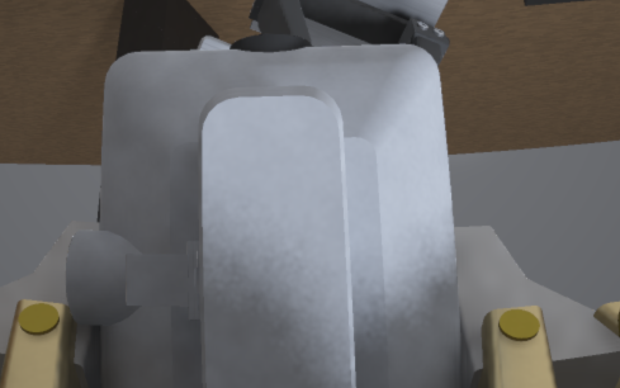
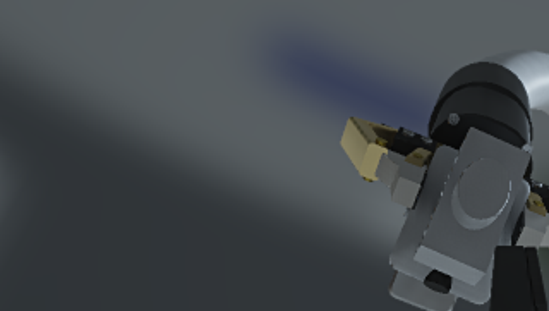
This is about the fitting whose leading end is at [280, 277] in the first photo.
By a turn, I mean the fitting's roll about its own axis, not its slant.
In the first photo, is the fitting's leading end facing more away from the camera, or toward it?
away

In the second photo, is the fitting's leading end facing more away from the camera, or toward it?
toward

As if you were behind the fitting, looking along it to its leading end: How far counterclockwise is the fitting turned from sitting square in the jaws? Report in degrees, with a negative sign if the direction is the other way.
3
